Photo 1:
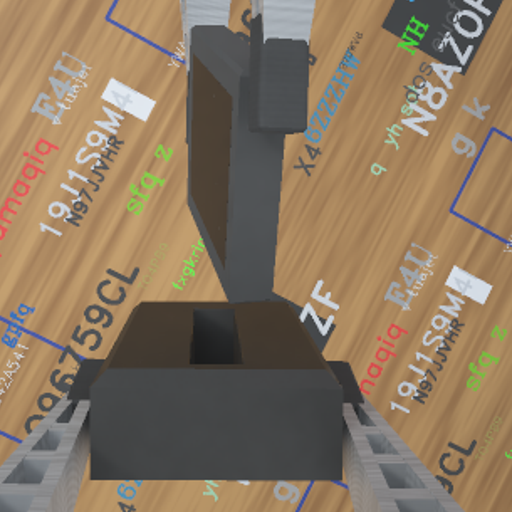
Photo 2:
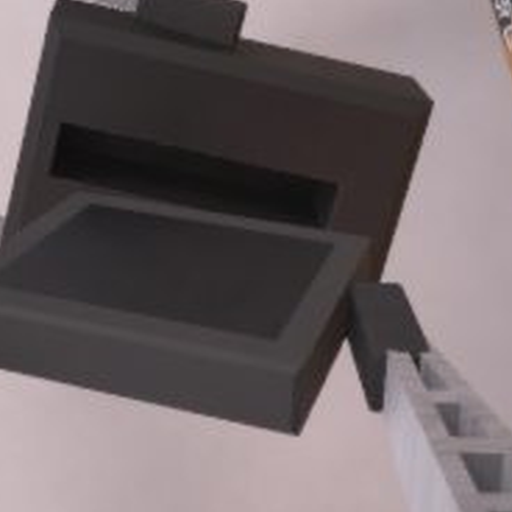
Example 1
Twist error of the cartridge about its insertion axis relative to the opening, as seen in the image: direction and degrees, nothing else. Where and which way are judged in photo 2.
counterclockwise 12°

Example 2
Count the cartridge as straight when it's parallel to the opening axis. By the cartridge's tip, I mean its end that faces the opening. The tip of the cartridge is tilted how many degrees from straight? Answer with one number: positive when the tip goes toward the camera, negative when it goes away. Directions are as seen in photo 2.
-6°

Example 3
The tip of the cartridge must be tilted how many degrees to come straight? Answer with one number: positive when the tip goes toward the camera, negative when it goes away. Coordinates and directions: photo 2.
+6°

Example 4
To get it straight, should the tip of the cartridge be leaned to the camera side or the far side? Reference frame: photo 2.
Lean it 6° to the camera side.

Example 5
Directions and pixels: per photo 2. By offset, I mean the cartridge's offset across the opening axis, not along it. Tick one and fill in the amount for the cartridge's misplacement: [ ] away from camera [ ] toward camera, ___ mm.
Away from camera, 2.6 mm

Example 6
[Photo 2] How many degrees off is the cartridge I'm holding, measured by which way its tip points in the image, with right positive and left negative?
20°

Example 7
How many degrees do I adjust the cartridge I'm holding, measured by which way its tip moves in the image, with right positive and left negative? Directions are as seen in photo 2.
-20°

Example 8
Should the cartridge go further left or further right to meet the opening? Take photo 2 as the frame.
left
